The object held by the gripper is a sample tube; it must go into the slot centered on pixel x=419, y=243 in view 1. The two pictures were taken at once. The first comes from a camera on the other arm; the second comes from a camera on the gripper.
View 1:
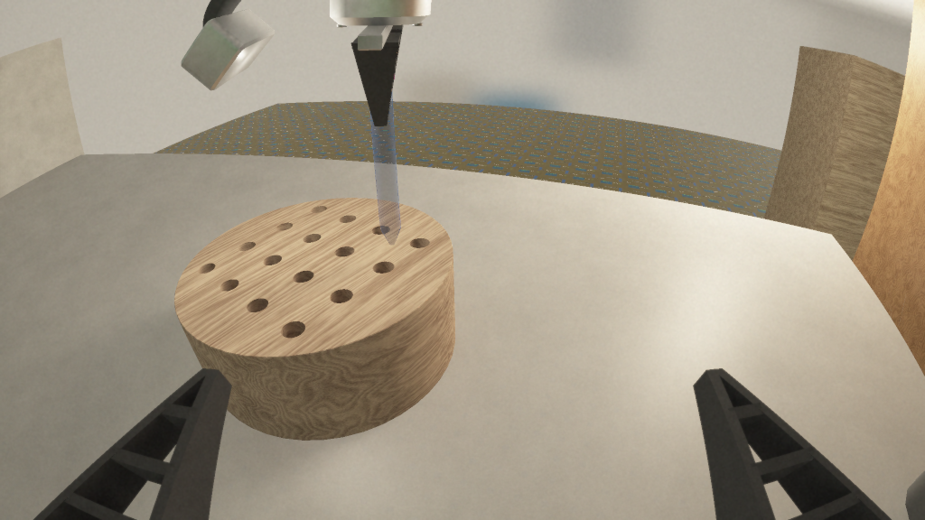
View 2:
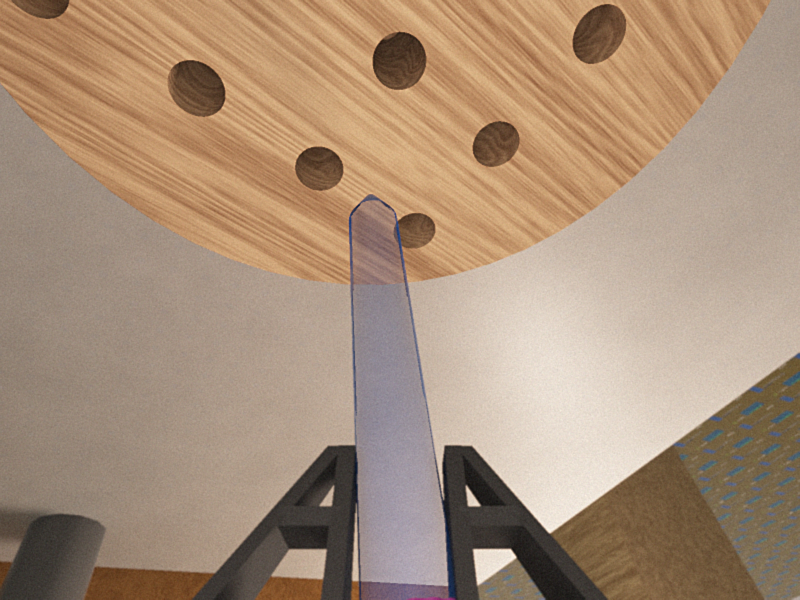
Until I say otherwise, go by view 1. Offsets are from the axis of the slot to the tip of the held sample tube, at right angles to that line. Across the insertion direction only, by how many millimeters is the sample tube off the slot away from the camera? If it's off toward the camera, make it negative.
-12.2 mm

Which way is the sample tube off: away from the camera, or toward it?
toward

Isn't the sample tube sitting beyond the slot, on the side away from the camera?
No

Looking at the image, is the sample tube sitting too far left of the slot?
Yes

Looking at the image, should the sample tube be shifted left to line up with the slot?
No

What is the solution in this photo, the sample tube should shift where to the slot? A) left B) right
B
